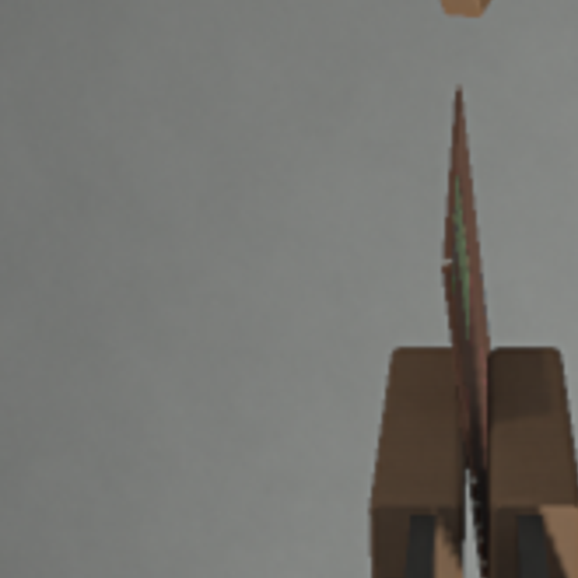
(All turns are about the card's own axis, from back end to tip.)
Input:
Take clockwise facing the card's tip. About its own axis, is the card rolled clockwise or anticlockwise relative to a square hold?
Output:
Clockwise
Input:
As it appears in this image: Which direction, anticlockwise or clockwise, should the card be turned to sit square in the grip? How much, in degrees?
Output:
Clockwise, 6°
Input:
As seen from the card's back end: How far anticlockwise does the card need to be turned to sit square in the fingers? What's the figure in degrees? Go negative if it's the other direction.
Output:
-6
